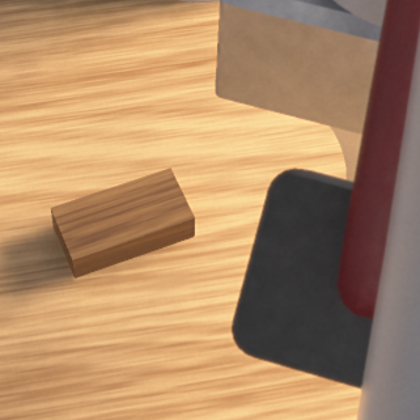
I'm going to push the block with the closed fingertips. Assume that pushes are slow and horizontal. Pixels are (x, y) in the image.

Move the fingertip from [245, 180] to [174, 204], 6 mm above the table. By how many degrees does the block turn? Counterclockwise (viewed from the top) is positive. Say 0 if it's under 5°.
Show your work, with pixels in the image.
In the image, it goes mostly left.
The center of mass is at [123, 222].
The push's line passes through the center of mass.
Pushing left, through the center of mass, slides it with almost no turn.
Answer: 0
